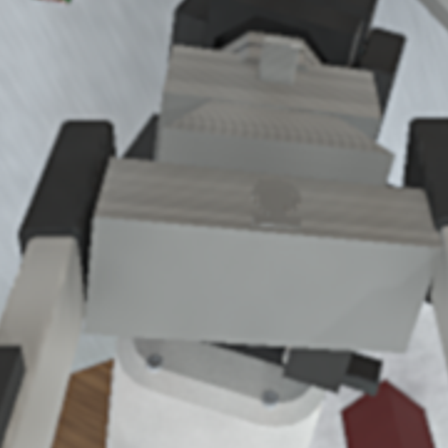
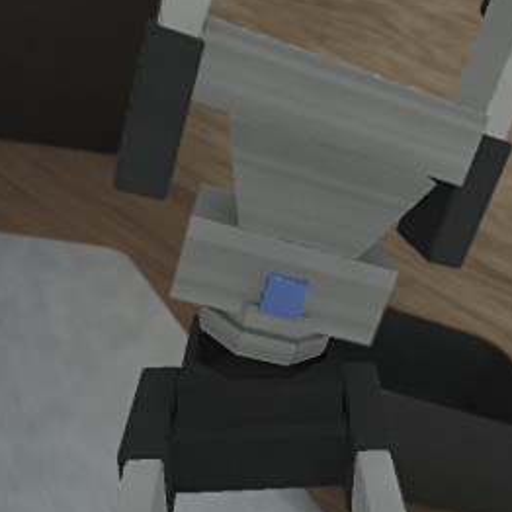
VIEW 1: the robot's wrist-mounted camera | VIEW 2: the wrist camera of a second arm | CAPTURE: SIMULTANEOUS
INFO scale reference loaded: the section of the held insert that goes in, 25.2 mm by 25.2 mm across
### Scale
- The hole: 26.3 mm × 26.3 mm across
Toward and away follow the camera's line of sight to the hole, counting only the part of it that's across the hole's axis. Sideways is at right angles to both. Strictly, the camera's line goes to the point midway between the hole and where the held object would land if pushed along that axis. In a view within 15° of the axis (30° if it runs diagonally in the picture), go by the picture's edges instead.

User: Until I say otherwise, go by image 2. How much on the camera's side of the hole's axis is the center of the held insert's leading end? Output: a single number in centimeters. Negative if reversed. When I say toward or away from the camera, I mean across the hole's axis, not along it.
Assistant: 0.0
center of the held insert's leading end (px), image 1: (265,86)
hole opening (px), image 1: (270,77)
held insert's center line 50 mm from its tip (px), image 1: (263,269)
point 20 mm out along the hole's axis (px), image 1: (240,128)
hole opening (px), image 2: (260,345)
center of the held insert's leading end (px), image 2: (260,330)
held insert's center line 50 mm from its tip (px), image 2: (339,89)
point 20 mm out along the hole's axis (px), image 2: (260,254)
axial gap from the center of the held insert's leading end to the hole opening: 0.4 cm
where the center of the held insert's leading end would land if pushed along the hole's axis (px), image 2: (260,345)
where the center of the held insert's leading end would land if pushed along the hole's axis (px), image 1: (270,78)
